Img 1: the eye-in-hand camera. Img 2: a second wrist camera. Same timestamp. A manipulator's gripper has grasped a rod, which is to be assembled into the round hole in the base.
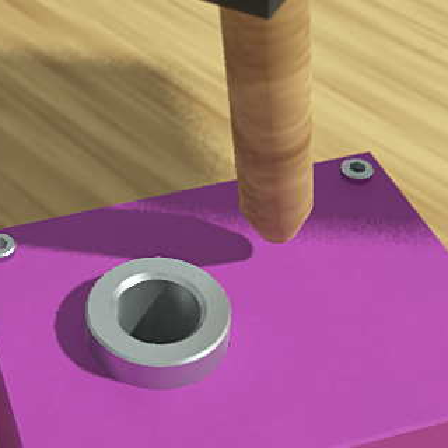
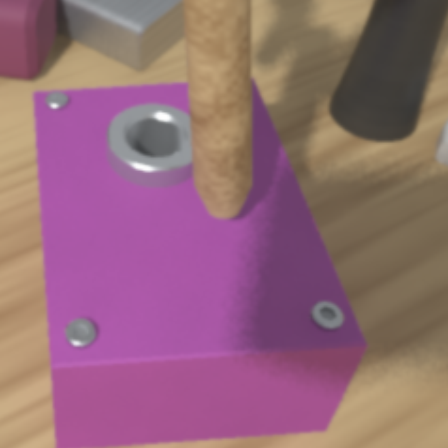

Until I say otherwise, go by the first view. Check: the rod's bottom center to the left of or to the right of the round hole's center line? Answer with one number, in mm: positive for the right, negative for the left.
16.2
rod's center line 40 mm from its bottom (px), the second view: (217, 17)
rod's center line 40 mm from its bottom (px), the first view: (266, 32)
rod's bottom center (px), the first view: (277, 227)

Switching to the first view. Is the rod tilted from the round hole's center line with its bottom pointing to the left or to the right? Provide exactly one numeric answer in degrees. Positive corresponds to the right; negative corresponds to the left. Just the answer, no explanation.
7.5

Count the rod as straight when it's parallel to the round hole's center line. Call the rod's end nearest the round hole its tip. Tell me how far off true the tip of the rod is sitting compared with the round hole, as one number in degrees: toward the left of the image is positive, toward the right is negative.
-7.5°
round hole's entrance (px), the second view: (155, 134)
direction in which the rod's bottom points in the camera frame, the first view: [0.19, 0.62, 0.76]
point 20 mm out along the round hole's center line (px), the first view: (162, 203)

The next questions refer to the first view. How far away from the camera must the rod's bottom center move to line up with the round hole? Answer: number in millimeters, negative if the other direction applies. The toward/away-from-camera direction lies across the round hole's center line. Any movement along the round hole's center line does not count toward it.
-18.1

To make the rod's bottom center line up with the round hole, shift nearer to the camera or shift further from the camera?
nearer
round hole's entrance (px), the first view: (158, 307)
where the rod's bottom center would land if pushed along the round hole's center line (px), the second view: (223, 211)
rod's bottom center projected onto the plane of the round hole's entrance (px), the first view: (277, 231)

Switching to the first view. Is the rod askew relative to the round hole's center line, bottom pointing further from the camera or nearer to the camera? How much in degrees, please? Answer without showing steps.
further, 10.4°
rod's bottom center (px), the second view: (223, 208)

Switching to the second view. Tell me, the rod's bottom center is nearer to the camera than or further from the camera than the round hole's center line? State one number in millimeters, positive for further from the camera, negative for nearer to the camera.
-18.7
